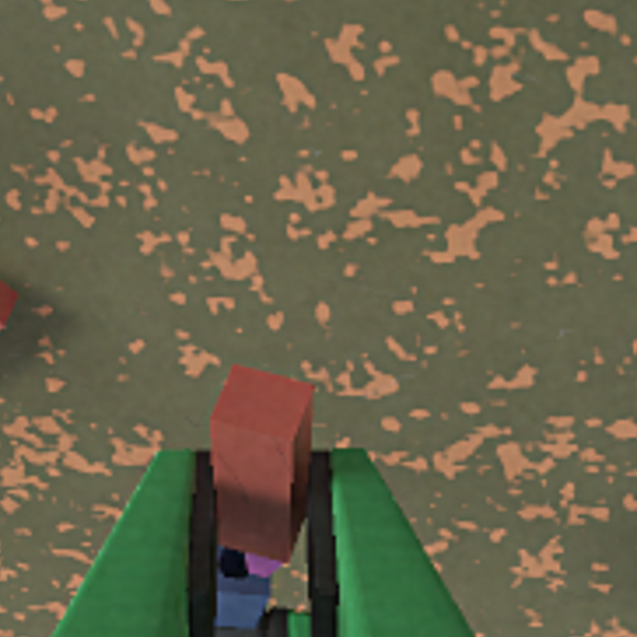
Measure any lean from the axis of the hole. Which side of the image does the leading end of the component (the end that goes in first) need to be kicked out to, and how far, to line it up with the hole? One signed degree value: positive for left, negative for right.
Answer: 11°

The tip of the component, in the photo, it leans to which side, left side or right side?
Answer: right

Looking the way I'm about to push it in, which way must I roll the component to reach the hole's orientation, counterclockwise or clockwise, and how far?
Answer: Counterclockwise, 18°.

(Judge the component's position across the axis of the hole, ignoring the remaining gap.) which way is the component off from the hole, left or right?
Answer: right

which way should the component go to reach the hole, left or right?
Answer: left

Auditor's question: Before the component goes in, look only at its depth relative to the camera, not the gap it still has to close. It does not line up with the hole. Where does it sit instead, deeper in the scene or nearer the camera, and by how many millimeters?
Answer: Deeper in the scene, 1 mm

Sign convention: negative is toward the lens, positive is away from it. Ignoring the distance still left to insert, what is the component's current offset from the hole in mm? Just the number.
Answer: 1

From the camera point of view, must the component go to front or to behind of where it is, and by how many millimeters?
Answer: To front, 1 mm
